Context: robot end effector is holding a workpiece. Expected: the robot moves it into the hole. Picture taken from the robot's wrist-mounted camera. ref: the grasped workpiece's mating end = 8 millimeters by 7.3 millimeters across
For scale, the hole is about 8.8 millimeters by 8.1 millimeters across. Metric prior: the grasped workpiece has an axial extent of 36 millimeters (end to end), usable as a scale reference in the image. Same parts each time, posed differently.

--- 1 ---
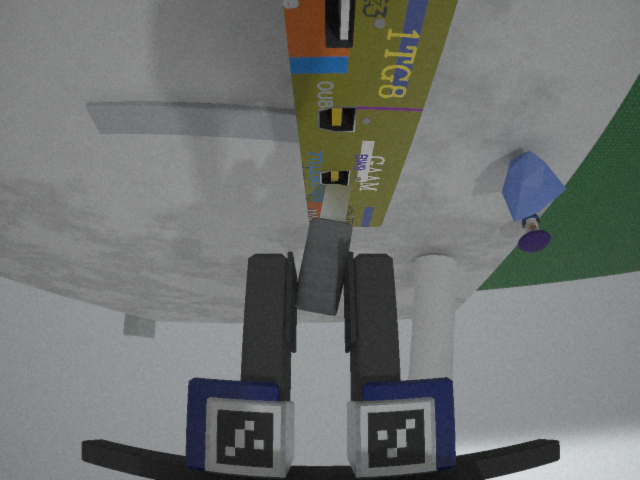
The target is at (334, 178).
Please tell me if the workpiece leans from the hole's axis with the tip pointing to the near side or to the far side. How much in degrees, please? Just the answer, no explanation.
1.9 deg to the near side
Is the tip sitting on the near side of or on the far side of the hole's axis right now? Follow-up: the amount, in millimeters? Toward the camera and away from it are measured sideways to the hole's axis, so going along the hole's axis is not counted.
1 mm to the far side
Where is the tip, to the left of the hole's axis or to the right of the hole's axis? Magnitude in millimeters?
1 mm right
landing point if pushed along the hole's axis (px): (338, 180)
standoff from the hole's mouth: 3 mm

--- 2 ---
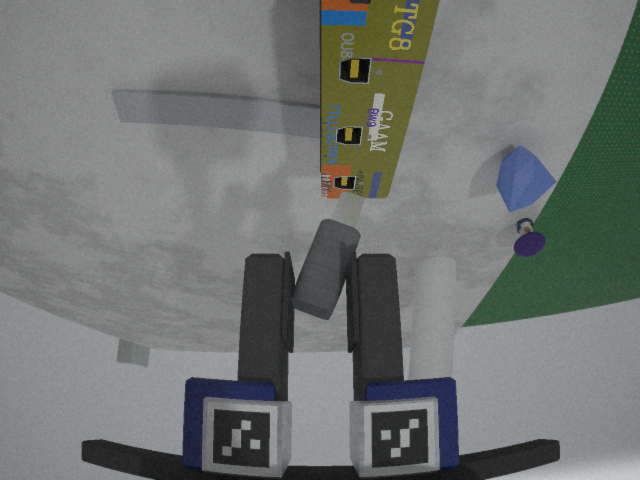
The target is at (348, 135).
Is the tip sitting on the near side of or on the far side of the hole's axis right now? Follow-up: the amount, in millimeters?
2 mm to the far side
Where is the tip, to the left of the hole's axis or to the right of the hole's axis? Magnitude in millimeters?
0 mm
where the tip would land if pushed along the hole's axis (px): (348, 139)
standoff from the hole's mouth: 25 mm

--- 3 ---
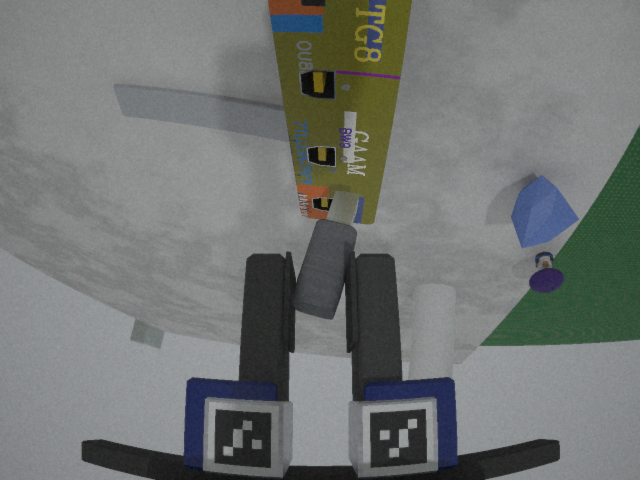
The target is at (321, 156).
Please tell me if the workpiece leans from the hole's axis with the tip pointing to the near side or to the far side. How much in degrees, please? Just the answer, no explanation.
0.5 deg to the near side
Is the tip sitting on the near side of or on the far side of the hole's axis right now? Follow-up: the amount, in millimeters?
7 mm to the far side
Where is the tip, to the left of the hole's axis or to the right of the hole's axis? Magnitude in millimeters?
9 mm right
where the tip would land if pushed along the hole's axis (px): (349, 174)
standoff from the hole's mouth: 9 mm

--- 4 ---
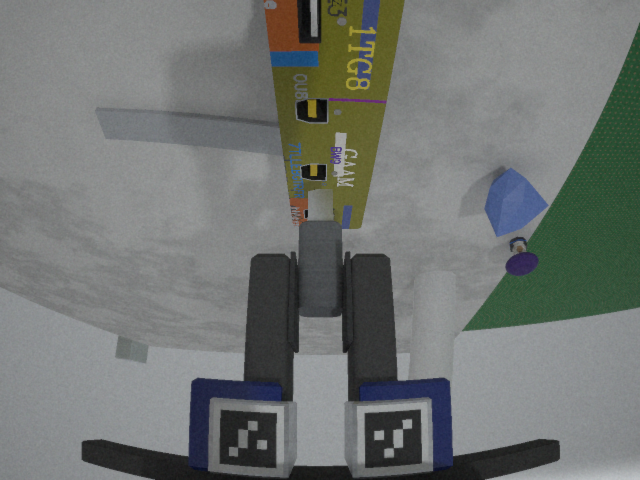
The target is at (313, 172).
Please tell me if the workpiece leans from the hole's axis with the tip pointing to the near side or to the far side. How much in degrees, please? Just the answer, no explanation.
0.1 deg to the far side
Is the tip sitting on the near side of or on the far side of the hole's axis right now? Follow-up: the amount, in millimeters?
3 mm to the near side
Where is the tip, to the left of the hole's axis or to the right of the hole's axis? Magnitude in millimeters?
2 mm right
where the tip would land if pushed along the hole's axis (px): (321, 167)
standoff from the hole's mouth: 11 mm

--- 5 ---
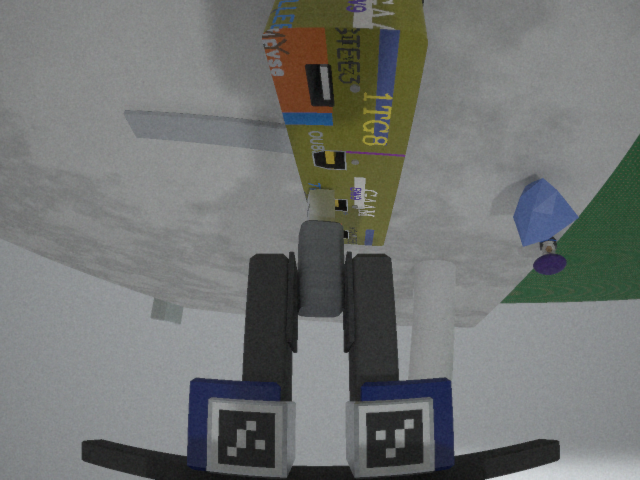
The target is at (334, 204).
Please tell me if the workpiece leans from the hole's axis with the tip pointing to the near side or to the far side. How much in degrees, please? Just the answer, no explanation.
6.9 deg to the far side
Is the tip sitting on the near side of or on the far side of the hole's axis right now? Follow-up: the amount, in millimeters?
10 mm to the near side
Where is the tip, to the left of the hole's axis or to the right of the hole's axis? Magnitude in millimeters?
5 mm left
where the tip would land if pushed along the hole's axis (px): (320, 189)
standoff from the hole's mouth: 2 mm

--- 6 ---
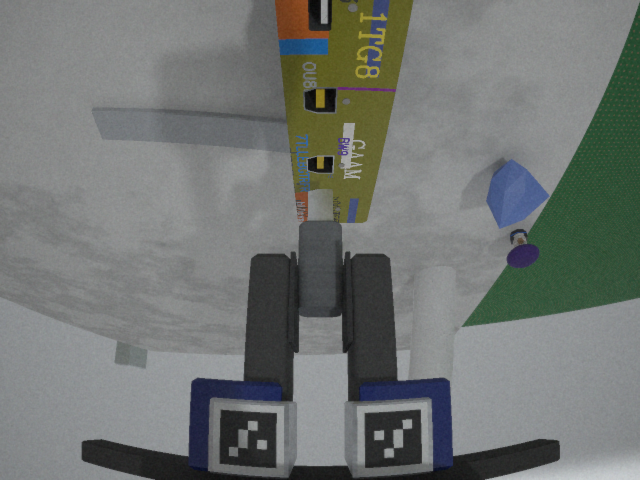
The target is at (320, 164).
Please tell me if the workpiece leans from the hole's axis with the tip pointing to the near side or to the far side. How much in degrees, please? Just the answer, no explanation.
0.0 deg
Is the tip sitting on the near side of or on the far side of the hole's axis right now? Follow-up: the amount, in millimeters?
0 mm
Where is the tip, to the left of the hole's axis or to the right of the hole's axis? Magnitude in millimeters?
0 mm
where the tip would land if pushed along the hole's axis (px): (320, 164)
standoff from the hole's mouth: 12 mm

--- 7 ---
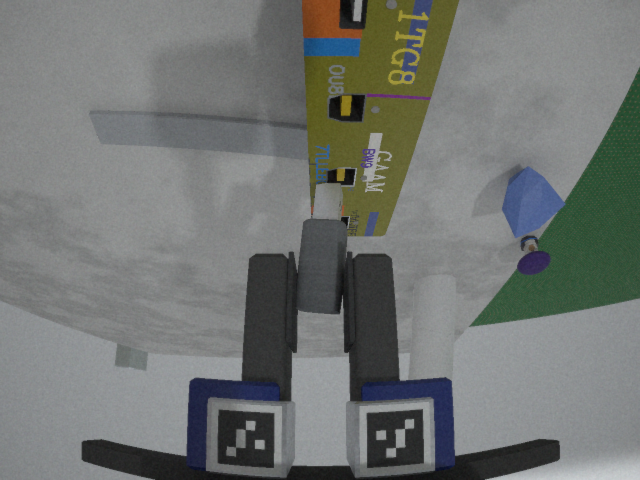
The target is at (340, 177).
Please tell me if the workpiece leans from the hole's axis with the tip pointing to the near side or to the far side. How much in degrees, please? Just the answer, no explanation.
8.6 deg to the near side
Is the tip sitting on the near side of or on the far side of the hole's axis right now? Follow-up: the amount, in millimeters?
2 mm to the far side
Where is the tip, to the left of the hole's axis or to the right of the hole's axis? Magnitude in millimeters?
3 mm left
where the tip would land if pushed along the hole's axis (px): (329, 181)
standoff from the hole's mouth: 3 mm

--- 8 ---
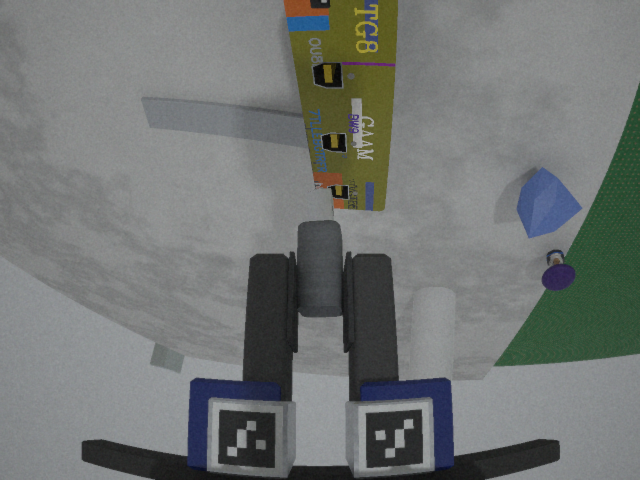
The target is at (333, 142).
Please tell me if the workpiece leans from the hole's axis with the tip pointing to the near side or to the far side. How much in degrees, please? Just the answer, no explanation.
3.3 deg to the near side
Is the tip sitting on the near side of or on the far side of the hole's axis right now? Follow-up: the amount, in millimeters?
0 mm
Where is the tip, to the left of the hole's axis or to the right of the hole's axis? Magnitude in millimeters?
1 mm left
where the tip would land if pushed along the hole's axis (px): (329, 142)
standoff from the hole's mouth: 23 mm
